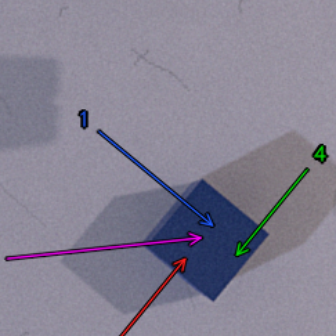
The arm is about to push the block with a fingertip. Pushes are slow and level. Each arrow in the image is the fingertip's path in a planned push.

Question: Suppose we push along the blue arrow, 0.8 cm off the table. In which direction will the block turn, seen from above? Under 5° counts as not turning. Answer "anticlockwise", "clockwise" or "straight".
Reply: clockwise
